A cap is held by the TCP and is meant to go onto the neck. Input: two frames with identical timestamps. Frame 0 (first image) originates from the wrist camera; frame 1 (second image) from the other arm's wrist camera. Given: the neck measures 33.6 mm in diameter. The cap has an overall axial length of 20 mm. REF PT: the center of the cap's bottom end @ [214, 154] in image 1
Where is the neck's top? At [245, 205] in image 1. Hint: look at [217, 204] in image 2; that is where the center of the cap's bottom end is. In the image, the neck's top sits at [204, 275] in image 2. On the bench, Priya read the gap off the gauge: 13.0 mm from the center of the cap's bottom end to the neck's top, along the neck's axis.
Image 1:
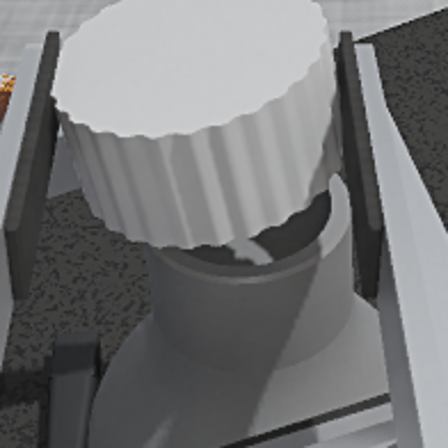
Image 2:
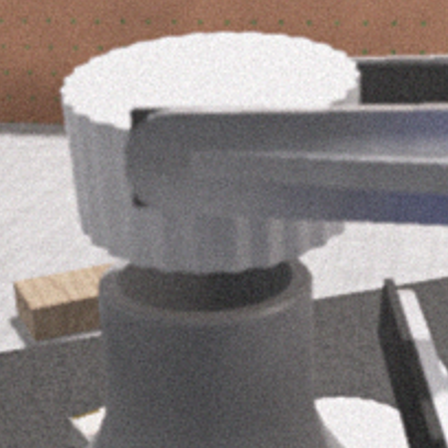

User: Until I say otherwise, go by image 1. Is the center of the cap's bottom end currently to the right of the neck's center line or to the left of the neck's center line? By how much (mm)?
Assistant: 4.1 mm left
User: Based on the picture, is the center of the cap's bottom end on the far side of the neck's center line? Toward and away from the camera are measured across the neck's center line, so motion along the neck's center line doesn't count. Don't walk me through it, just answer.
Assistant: No
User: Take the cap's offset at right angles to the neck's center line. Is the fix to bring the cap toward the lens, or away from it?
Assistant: Away from the lens, 2.8 mm.
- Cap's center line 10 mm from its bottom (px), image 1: [200, 101]
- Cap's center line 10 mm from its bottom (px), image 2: [213, 141]
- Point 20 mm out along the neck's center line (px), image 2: [199, 151]
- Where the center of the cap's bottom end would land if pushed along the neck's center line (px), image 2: [219, 285]
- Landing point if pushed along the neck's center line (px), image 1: [220, 219]
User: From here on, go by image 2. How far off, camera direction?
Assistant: 4.4 mm too close to the camera.
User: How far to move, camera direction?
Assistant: 4.4 mm away from the camera.
